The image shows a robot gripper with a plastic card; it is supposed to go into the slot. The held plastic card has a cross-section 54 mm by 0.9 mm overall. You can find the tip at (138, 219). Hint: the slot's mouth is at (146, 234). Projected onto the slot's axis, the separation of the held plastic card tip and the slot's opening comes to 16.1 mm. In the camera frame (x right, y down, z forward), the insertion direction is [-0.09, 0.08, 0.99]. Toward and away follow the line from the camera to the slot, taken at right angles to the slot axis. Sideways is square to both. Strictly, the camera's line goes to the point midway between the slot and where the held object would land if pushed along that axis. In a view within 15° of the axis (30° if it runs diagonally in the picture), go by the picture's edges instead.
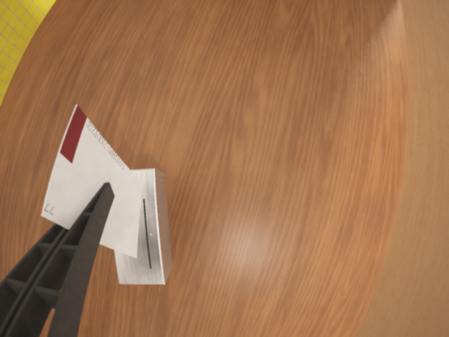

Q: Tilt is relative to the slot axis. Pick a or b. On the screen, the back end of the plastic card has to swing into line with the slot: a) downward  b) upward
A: a
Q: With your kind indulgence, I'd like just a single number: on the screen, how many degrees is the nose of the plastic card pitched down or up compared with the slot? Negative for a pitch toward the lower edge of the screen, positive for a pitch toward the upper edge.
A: -26°
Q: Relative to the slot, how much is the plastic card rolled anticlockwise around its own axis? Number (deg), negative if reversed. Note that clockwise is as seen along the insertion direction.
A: -1
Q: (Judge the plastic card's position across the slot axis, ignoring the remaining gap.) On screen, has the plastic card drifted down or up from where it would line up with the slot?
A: Up
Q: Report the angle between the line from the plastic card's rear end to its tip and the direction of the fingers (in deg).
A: 57 degrees
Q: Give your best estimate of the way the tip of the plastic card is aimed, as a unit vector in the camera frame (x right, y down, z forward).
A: [0.09, 0.47, 0.88]
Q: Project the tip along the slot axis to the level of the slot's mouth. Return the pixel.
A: (144, 217)
